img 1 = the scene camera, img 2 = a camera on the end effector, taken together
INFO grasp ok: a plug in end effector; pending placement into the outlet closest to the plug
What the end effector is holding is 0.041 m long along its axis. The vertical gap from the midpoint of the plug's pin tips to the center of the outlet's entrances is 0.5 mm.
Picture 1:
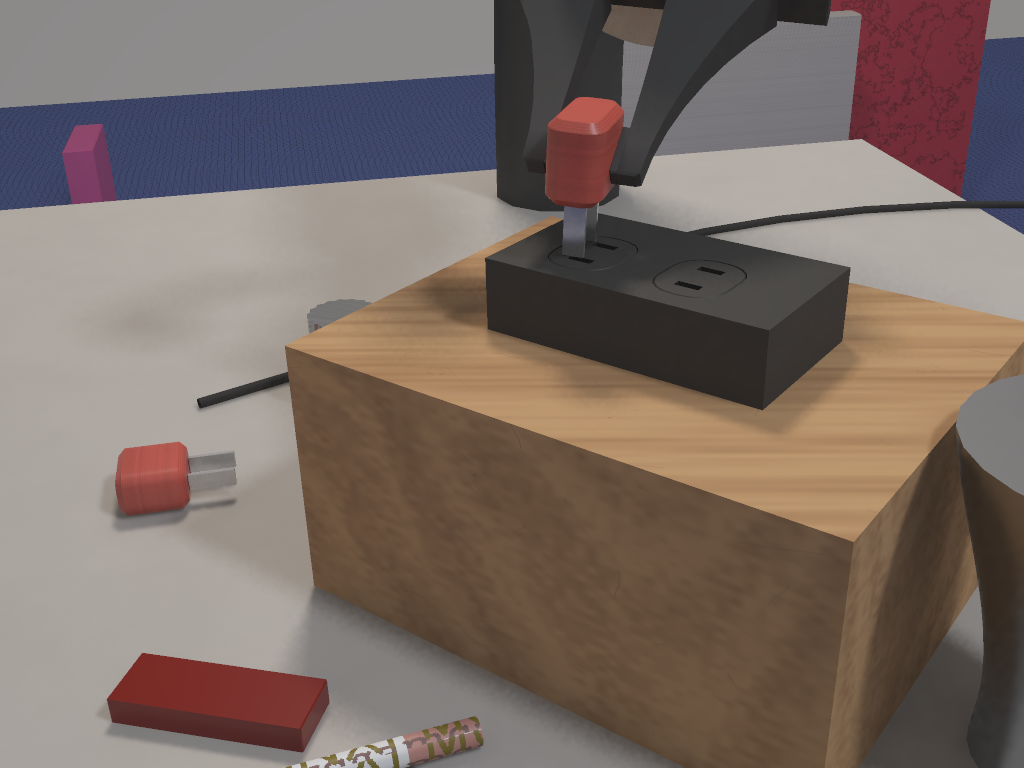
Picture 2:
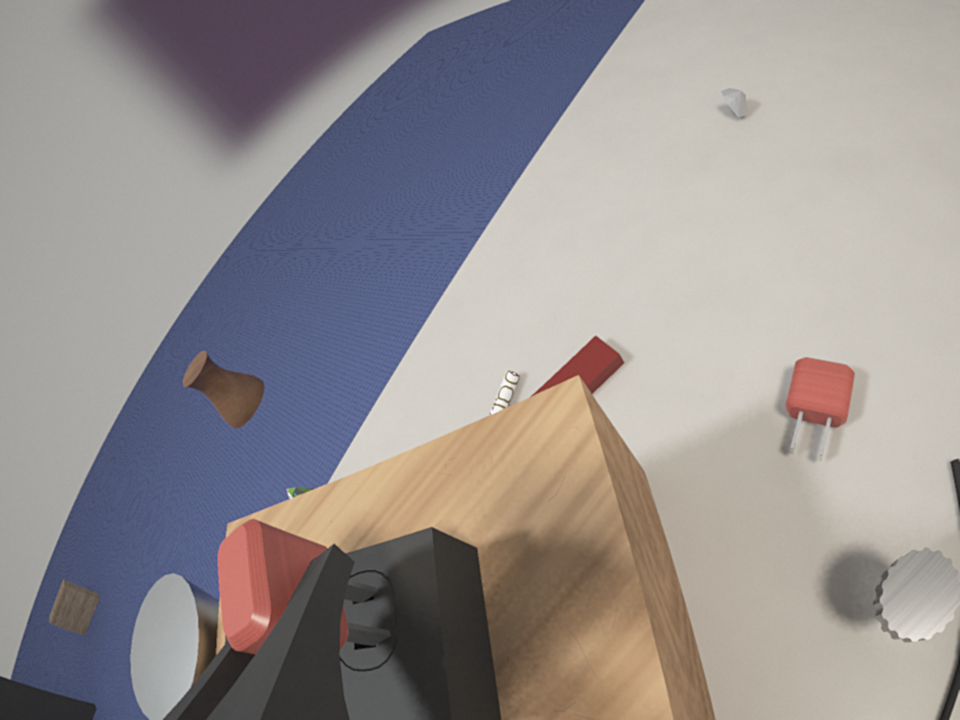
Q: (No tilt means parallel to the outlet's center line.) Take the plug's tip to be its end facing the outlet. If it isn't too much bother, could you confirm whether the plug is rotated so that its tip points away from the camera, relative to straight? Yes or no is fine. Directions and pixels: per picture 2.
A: No
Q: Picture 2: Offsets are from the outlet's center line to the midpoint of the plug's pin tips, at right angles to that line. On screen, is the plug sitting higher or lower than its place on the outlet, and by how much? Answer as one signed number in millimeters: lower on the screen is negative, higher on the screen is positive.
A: +1.7 mm
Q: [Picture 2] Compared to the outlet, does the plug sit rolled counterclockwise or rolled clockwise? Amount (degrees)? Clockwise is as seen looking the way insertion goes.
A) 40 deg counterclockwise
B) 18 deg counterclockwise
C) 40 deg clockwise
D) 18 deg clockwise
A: B
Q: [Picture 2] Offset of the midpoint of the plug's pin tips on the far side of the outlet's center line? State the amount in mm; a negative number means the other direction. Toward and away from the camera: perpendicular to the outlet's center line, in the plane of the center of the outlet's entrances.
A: -4.4
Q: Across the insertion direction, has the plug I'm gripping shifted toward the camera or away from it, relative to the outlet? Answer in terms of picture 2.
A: It has shifted toward the camera.
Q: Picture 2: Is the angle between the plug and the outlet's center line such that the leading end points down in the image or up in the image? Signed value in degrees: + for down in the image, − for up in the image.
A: -1
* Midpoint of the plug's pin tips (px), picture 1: (579, 248)
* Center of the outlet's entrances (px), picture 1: (593, 252)
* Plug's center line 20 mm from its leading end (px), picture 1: (583, 183)
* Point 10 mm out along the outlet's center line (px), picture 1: (593, 220)
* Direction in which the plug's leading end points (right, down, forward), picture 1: [-0.02, 0.87, 0.50]
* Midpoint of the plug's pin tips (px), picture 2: (375, 616)
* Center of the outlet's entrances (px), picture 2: (363, 620)
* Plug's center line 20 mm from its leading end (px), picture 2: (313, 602)
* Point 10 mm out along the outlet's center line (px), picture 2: (336, 613)
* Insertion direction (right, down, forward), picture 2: [0.50, 0.52, 0.69]
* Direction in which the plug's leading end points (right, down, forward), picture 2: [0.56, 0.50, 0.66]
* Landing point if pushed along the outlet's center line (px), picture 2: (377, 616)
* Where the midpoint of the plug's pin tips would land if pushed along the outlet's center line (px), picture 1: (579, 249)
